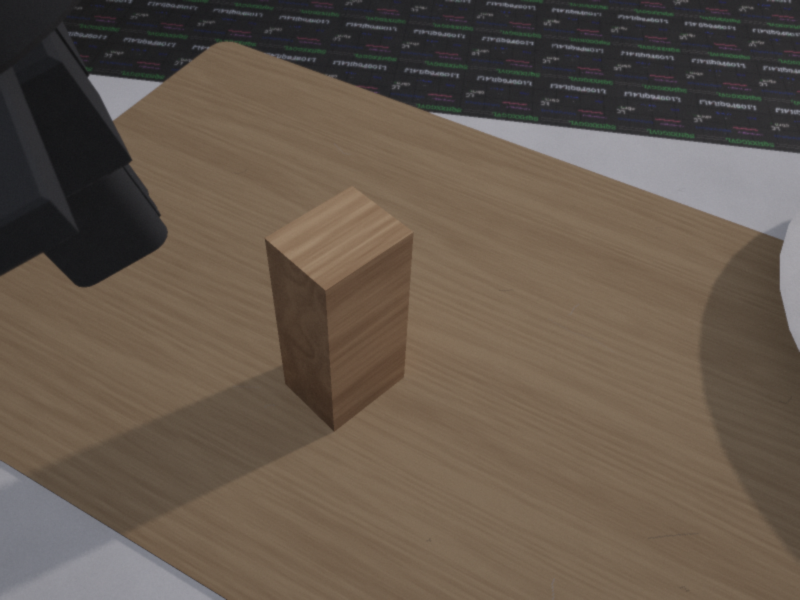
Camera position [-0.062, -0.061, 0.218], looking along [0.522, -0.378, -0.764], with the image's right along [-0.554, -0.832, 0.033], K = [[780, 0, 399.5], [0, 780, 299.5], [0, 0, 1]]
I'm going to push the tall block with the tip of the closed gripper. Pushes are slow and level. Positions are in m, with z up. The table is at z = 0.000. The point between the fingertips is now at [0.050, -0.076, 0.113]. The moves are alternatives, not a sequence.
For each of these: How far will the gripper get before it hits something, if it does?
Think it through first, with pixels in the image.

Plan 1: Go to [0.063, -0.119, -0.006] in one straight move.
Path of the gripper's tip: [113, 236] to [313, 418]
Height above the table: 0.113 m to -0.006 m
After 0.097 m, a finger hits the tall block at [300, 357].
Answer: About 0.097 m

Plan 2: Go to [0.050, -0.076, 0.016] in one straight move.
Path of the gripper's tip: [113, 236] to [199, 481]
Height above the table: 0.113 m to 0.016 m
Nothing is in the way.
Answer: All the way

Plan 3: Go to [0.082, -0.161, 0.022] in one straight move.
Path of the gripper's tip: [113, 236] to [389, 275]
Height above the table: 0.113 m to 0.022 m
After 0.063 m, a finger hits the tall block at [269, 242].
Answer: About 0.063 m

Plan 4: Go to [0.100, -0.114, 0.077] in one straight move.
Path of the gripper's tip: [113, 236] to [217, 167]
Height above the table: 0.113 m to 0.077 m
Nothing is in the way.
Answer: All the way

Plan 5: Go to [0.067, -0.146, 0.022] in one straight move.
Path of the gripper's tip: [113, 236] to [376, 323]
Height above the table: 0.113 m to 0.022 m
After 0.058 m, a finger hits the tall block at [287, 257].
Answer: About 0.058 m
